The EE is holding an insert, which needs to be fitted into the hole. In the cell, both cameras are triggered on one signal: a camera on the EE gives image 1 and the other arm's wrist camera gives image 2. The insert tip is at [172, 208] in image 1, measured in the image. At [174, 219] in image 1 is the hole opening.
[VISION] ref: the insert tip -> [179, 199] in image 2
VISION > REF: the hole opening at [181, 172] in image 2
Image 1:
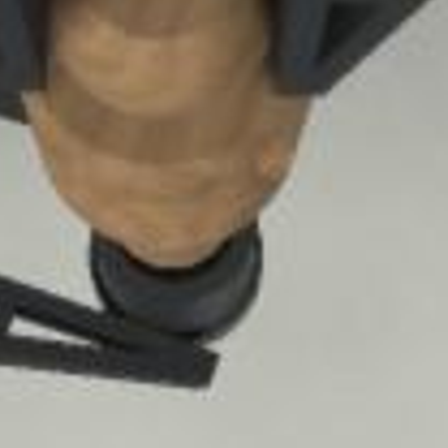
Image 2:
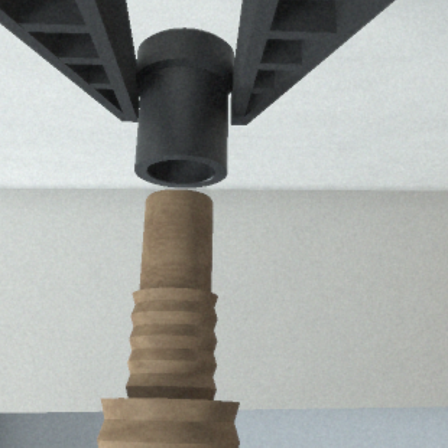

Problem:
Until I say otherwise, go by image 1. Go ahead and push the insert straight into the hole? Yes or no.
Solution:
Yes. It's lined up and straight, so guide it straight in.
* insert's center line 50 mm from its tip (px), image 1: [166, 96]
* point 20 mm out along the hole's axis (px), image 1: [172, 182]
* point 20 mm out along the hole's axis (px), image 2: [177, 260]
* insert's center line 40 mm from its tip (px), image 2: [170, 396]
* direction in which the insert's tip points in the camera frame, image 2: [0.02, -0.89, 0.45]
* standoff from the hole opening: 7 mm
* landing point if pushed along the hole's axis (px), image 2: [180, 172]
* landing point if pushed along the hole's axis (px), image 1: [173, 219]
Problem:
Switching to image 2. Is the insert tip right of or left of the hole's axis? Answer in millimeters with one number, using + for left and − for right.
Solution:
0
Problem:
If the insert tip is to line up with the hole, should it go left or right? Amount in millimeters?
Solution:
0 mm
